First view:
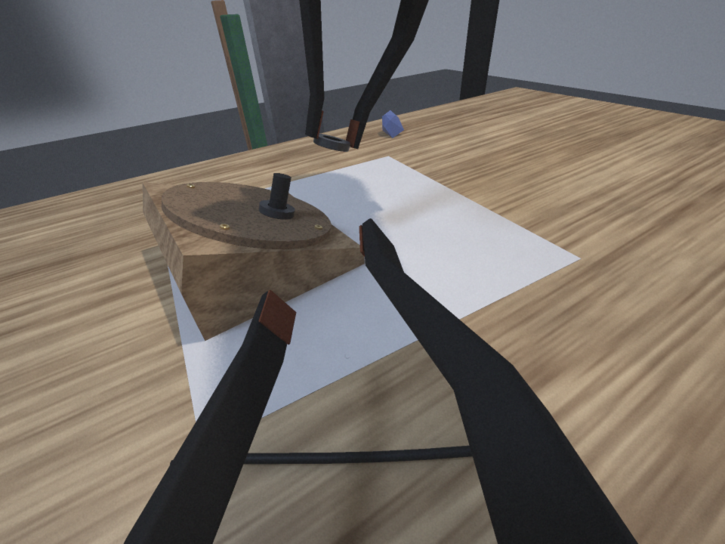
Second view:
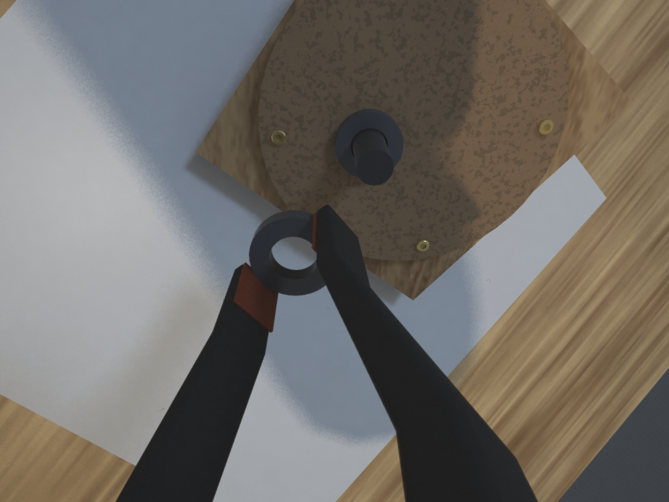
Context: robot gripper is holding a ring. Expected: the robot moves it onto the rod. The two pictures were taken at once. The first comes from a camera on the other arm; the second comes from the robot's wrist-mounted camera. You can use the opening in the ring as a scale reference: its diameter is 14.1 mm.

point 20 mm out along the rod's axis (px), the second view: (381, 191)
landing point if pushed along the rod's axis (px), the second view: (300, 210)
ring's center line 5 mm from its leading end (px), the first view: (332, 139)
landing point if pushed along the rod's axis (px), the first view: (323, 183)
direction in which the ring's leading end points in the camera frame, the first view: [-0.24, 0.86, 0.45]
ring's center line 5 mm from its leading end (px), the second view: (294, 257)

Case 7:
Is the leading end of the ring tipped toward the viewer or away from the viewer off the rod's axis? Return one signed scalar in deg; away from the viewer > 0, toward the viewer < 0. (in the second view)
+2

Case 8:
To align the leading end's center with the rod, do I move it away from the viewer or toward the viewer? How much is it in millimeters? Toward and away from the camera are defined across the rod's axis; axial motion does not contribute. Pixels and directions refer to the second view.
14.3 mm toward

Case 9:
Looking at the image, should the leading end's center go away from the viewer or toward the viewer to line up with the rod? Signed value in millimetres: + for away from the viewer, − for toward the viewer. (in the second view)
-14.3
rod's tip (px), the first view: (282, 175)
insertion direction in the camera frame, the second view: [-0.02, -0.52, 0.85]
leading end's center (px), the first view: (331, 146)

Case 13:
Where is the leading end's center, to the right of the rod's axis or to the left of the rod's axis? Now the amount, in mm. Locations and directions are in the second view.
26.3 mm left

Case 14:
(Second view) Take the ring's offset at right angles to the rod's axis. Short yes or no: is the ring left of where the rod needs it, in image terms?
Yes
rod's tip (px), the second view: (375, 168)
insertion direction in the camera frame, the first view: [-0.25, 0.87, 0.41]
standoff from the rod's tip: 26.7 mm
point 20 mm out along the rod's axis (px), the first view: (287, 146)
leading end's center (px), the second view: (295, 249)

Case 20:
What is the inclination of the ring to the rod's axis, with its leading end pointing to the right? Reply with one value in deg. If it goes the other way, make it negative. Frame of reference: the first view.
+1
